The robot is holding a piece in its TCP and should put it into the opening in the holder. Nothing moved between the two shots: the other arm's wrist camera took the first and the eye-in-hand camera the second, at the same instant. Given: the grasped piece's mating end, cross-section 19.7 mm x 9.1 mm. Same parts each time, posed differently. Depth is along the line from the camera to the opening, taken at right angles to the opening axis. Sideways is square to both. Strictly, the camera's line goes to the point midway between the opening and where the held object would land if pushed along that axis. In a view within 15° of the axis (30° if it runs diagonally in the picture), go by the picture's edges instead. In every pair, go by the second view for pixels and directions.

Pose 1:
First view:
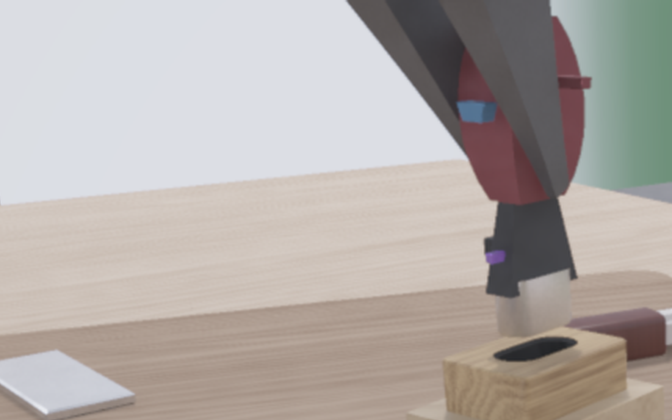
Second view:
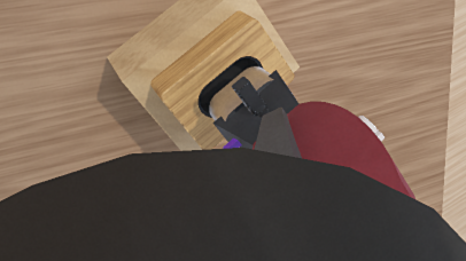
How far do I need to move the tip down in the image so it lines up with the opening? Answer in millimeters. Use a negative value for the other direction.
0.0

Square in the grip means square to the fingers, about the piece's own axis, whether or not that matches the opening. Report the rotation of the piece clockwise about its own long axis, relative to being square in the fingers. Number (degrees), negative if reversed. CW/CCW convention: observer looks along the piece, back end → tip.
0

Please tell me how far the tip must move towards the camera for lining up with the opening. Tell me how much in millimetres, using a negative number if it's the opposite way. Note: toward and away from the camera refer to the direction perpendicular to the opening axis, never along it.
0.0

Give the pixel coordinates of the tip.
[238, 93]

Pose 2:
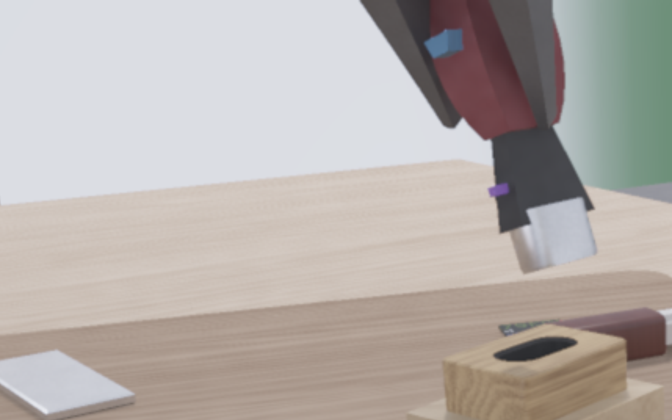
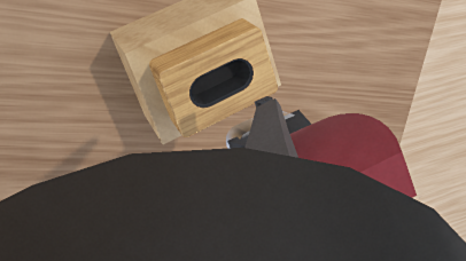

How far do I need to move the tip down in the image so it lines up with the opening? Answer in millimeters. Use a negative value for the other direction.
-3.1

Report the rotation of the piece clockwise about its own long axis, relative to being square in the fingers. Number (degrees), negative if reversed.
20

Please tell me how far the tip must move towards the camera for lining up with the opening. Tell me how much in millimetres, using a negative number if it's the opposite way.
7.6

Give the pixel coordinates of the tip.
[256, 132]

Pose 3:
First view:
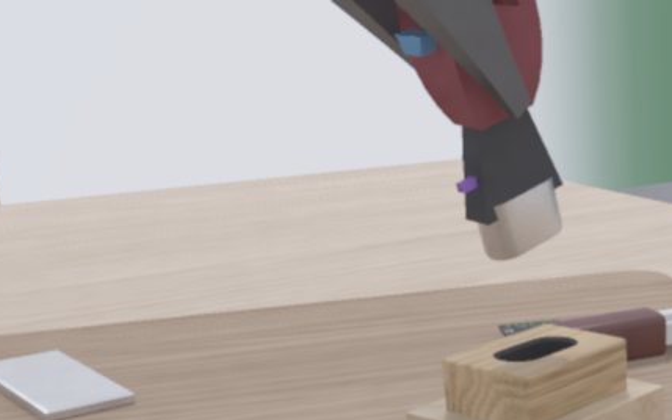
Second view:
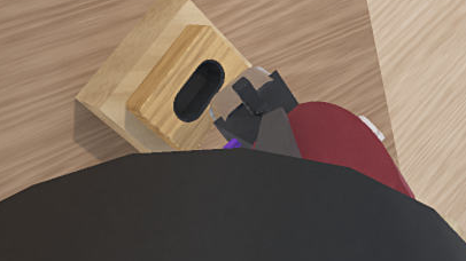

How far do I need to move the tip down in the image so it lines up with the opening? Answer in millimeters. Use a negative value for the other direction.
2.1

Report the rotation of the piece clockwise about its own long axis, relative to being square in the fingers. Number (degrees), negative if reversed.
0

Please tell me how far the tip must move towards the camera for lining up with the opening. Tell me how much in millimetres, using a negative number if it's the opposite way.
-1.8

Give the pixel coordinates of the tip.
[238, 93]
